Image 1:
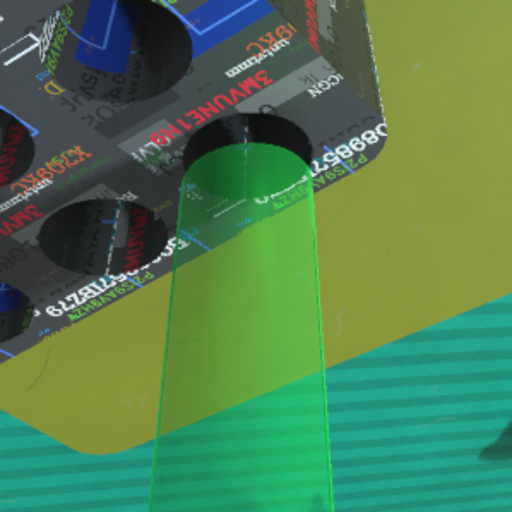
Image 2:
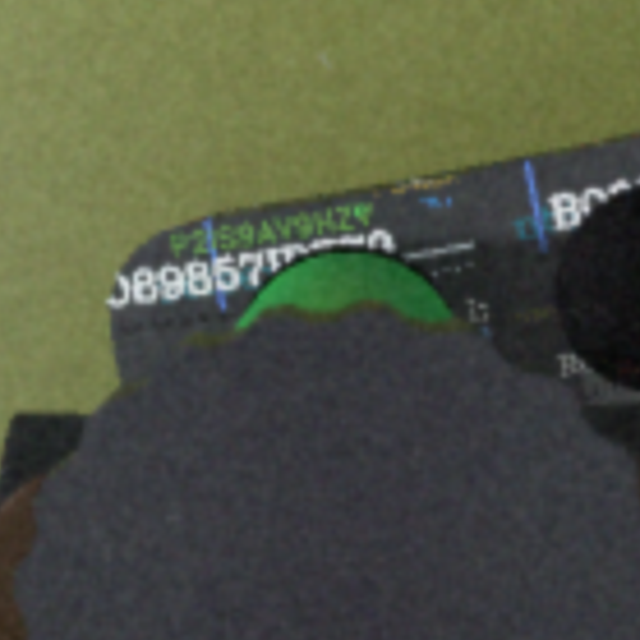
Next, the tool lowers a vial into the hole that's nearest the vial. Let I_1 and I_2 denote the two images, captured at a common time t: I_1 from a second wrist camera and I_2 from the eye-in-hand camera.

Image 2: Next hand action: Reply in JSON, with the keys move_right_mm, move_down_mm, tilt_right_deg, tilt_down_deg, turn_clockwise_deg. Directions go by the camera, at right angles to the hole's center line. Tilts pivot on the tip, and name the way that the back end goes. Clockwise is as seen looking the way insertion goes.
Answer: {"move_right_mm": 0.0, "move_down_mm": -0.2, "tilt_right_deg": 0, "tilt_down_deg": 0, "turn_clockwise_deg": 0}

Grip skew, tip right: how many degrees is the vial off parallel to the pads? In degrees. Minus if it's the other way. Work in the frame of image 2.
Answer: 0
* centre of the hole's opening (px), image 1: (248, 157)
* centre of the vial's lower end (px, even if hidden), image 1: (247, 182)
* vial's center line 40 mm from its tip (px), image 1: (243, 411)
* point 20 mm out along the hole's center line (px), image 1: (246, 250)
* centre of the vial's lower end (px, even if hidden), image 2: (348, 359)
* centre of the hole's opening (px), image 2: (349, 351)
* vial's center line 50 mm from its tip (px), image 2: (347, 432)
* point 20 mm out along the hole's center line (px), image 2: (348, 373)
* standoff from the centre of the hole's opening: 6.1 mm
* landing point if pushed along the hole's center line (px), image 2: (348, 353)
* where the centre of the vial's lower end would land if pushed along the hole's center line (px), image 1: (248, 156)

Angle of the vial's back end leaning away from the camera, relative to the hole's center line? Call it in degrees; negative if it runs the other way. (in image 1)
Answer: 0
